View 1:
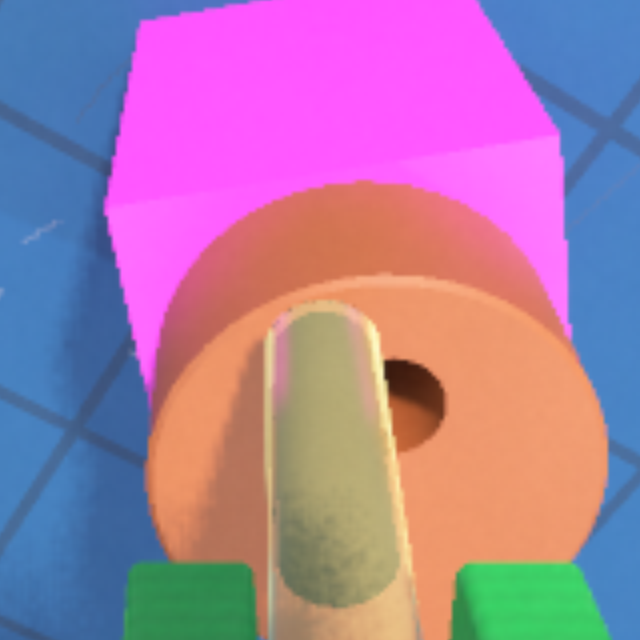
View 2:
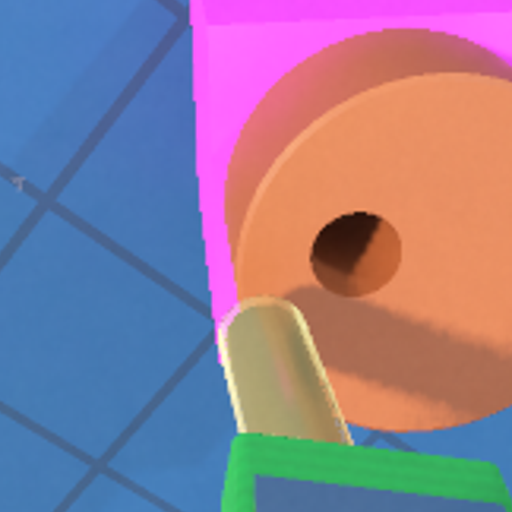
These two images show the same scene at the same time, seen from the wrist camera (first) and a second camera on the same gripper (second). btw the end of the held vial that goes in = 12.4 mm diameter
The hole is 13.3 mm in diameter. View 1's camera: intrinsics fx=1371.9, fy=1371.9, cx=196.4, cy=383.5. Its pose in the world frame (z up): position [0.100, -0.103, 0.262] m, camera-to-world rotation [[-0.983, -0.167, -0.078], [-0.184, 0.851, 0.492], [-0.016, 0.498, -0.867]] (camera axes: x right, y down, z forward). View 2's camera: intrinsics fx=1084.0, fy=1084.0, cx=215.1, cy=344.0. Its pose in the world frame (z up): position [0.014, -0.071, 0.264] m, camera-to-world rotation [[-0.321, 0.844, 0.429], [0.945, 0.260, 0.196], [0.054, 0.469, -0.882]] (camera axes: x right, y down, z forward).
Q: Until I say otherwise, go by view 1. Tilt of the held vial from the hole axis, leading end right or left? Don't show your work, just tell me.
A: Right
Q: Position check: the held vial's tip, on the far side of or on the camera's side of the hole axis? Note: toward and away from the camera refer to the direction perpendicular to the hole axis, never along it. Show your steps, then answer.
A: View 1: leading end at (321, 344), hole at (390, 407)
View 2: leading end at (261, 331), hole at (356, 255)
Let g be the gap along the axis, d the offset away from view 1's camera, and s the offset to the right in view 1
s ≈ -6.5 mm
In view 1 it looks -8.2 mm out along the axis: 0.52 g + 0.85 d + 0.03 s = -8.2
In view 2 it looks -16.1 mm across the axis (right is positive): 0.94 d + 0.35 s = -16.1
Solving: g = 8.6 mm, d = -14.7 mm
Answer: Camera's side
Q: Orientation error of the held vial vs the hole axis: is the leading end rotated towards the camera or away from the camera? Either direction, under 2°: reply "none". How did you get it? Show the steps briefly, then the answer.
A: If it were straight, the held vial would be seen about 29° from end-on
It's seen about 32° from end-on
Its back end leans 32 - 29 = 3° away from the camera, so its leading end points towards the camera
Answer: Towards
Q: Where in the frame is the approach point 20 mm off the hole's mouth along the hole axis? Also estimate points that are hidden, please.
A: (410, 504)
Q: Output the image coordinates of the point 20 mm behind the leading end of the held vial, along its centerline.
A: (330, 454)
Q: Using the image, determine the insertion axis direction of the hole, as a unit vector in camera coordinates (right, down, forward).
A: [0.02, -0.50, 0.87]
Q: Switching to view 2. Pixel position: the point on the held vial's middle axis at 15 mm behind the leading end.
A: (279, 388)
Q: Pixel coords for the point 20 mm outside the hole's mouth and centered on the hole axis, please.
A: (382, 317)
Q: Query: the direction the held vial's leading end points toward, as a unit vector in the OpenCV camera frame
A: [-0.12, -0.49, 0.86]
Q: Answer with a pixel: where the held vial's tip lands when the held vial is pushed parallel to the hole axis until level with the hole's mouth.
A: (255, 304)
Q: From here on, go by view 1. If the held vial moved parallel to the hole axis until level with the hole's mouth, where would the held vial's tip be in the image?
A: (316, 308)
